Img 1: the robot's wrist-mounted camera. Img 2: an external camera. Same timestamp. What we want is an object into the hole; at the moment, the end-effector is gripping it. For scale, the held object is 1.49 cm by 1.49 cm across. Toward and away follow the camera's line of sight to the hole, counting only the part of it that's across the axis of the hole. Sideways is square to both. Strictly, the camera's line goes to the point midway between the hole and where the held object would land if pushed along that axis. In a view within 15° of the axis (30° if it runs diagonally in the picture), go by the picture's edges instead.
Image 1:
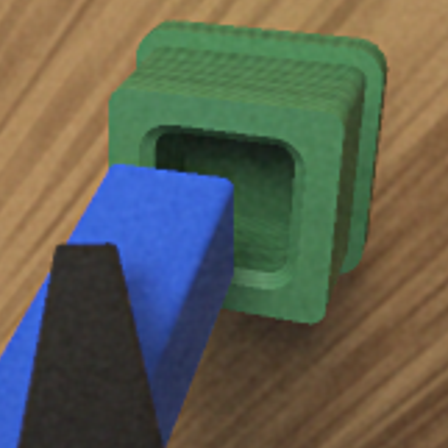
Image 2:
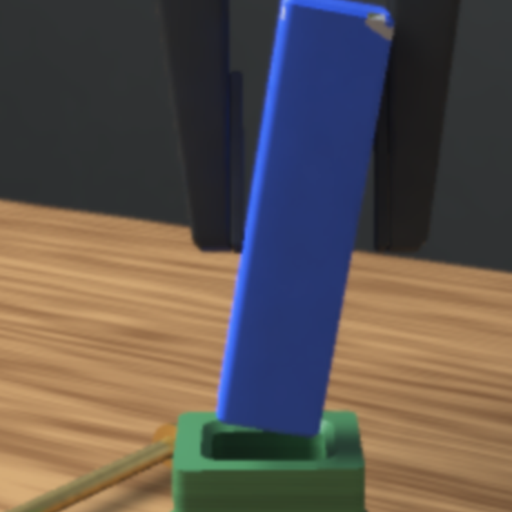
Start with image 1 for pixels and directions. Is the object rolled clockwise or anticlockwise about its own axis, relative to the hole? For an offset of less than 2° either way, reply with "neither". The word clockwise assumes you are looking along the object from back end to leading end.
neither

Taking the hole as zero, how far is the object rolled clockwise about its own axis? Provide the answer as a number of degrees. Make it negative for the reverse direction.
0.0

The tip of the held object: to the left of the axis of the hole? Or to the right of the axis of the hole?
Left

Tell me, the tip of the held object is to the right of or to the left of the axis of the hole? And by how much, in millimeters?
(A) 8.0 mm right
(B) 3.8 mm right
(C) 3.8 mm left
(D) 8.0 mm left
C

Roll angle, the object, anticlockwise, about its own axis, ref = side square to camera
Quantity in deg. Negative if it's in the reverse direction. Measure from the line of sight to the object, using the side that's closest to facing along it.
+21.7

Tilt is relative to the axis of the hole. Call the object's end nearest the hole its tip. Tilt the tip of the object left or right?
Right

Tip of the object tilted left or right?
Left

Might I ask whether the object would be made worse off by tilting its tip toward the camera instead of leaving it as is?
Yes
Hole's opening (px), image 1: (218, 208)
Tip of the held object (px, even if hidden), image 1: (173, 219)
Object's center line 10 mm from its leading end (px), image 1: (148, 271)
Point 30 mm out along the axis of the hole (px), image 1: (140, 338)
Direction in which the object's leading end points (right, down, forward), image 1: [0.34, -0.61, 0.72]
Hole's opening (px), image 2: (268, 439)
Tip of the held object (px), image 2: (267, 417)
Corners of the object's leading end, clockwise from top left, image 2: (222, 397), (310, 411), (313, 438), (221, 423)
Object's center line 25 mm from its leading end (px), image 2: (295, 251)
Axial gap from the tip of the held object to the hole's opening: 4.8 mm
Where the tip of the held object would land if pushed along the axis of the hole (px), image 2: (267, 447)
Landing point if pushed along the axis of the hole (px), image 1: (185, 202)

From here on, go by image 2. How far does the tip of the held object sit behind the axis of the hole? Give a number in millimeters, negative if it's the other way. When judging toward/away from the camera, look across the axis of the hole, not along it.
-4.1
